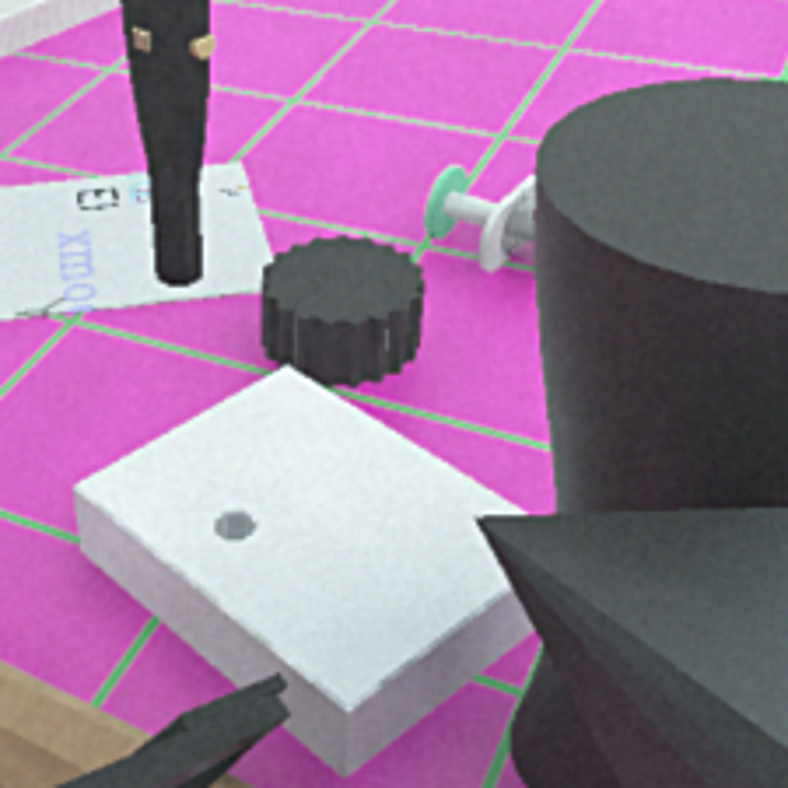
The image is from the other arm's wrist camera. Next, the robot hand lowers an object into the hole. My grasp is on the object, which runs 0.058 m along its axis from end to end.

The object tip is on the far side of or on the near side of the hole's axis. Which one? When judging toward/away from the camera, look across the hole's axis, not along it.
Near side
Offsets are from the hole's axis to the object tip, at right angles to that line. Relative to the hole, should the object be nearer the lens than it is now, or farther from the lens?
Farther
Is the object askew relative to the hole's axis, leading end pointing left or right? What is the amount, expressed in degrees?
0.0 degrees
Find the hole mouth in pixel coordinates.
(234, 525)
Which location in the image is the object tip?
(179, 274)
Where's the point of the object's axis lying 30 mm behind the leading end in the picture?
(165, 30)
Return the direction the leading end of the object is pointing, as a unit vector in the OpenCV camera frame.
[0.06, 0.76, 0.64]
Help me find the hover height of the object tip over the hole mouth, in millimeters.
45.9 mm
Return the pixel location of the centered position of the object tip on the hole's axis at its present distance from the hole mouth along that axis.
(226, 251)
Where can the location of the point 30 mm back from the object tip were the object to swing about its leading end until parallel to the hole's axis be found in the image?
(165, 30)
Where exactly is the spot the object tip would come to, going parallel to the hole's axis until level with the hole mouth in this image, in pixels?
(195, 549)
